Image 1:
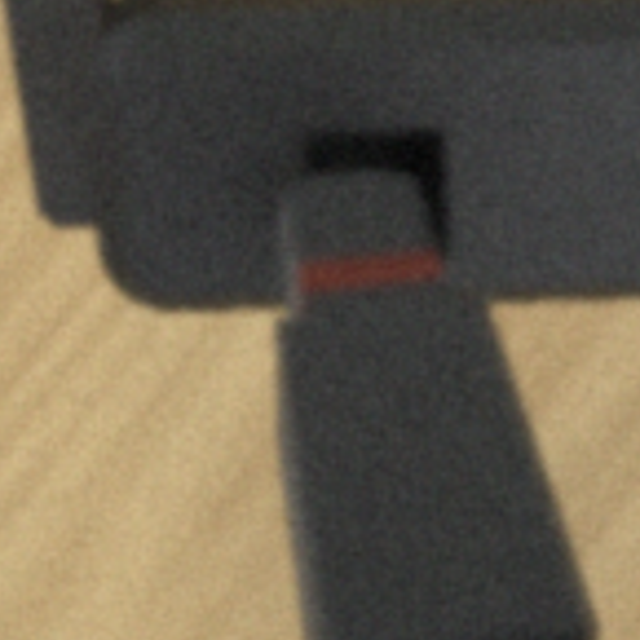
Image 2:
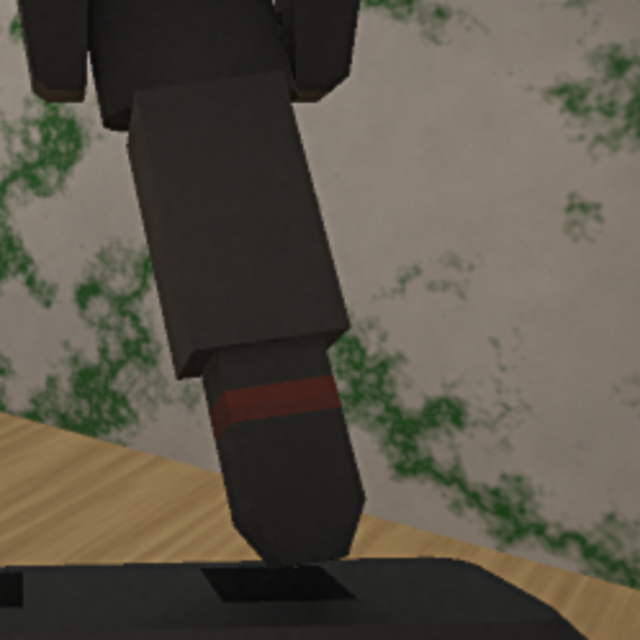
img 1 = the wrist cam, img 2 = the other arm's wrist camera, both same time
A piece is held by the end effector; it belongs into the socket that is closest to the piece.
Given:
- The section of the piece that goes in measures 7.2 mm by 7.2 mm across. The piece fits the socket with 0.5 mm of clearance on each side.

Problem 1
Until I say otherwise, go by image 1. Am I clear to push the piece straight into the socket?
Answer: Not yet. Swing the piece's tail end 6° left and 17° to the near side, pivoting on its tip. Shift the piece 2.2 mm right. Then push it straight in.
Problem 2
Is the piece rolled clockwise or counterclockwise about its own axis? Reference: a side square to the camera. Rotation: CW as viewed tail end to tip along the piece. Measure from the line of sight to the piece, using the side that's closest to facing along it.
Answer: clockwise
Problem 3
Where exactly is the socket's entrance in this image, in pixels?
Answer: (377, 197)
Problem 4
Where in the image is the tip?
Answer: (340, 203)
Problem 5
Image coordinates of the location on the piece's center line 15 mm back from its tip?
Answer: (385, 396)
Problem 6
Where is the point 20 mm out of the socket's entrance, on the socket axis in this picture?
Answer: (395, 364)
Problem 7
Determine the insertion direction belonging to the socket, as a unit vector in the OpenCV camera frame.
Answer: [-0.02, -0.21, 0.98]
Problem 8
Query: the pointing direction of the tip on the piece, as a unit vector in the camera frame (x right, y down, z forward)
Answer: [-0.14, -0.47, 0.87]
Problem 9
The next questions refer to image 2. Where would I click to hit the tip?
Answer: (308, 563)
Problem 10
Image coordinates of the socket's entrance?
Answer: (274, 583)
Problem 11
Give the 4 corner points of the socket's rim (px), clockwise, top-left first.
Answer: (199, 568), (319, 565), (359, 599), (223, 602)
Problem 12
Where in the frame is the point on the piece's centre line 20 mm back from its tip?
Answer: (238, 269)
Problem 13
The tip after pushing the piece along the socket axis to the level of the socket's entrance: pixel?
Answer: (309, 583)
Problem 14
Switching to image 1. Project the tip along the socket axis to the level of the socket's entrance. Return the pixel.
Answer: (339, 195)
